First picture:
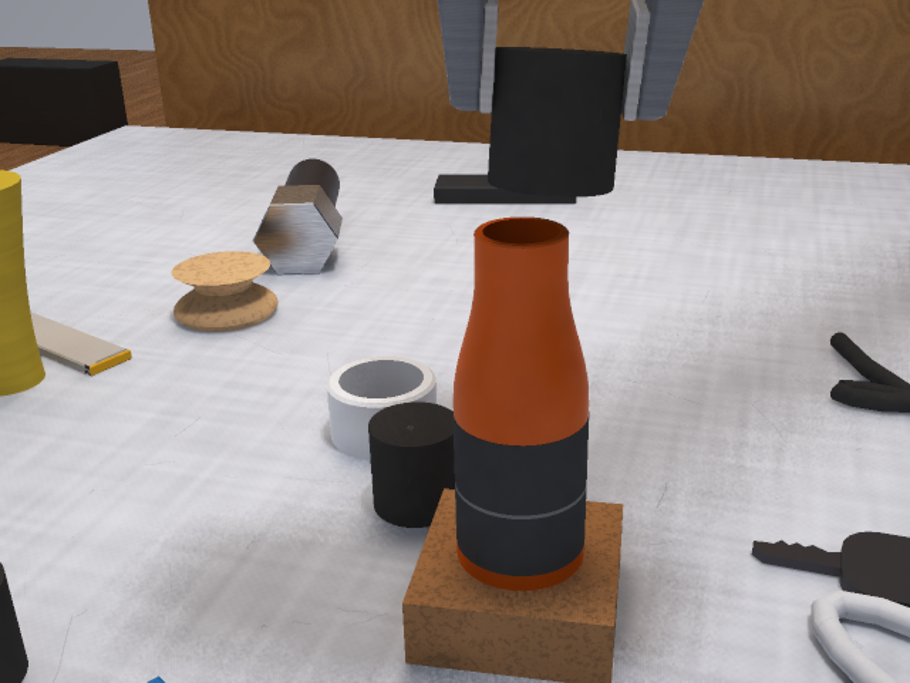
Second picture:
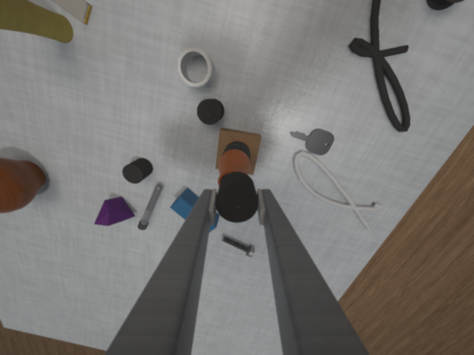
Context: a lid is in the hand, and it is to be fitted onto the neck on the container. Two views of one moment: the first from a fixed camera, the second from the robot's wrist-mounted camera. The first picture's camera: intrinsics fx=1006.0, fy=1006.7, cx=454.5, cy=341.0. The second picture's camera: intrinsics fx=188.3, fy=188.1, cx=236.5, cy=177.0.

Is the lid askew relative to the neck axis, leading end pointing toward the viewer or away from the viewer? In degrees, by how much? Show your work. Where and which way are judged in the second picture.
If it were straight, the lid would be seen about 27° from end-on
It's seen about 20° from end-on
Its rear end leans 27 - 20 = 7° toward the viewer, so its leading end points away from the viewer
So: Away, 7°
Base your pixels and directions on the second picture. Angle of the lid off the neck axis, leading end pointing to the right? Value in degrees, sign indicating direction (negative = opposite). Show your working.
Leading end at (236,188)
20 mm back along its center line: (236,199)
If it were straight, that would be at (234,203)
The difference has a component of 1.5 px to the right
At about 1.67 px/mm, that's 1.5 / 1.67 = 0.9 mm
Its rear end leans asin(0.9 / 20) = 3° that way, so its leading end points to the left
So: -3
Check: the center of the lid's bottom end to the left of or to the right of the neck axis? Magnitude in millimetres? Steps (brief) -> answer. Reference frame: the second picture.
Leading end at (236,188), neck at (230,182)
Gap along the axis ≈ 9.1 mm
Pushed straight on, it lands at (237,182)
Its miss has a component of 7.4 px to the right
Scale that way ≈ 1.34 px/mm
Offset = 7.4 / 1.34 = 5.5 mm
So: Right, 5.5 mm
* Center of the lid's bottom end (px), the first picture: (550,185)
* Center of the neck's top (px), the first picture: (521,230)
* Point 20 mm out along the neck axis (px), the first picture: (521,131)
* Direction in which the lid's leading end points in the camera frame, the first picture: [-0.05, 0.95, 0.31]
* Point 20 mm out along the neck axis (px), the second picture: (227,195)
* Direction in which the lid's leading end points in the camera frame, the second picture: [0.00, -0.29, 0.96]
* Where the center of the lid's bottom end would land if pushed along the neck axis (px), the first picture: (549,230)
